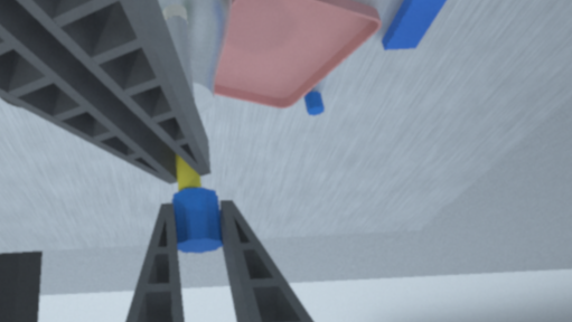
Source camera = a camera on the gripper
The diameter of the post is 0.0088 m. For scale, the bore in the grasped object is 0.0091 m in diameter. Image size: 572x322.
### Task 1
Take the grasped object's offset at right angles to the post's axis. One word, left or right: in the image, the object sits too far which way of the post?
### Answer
right
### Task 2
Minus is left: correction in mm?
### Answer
-1 mm
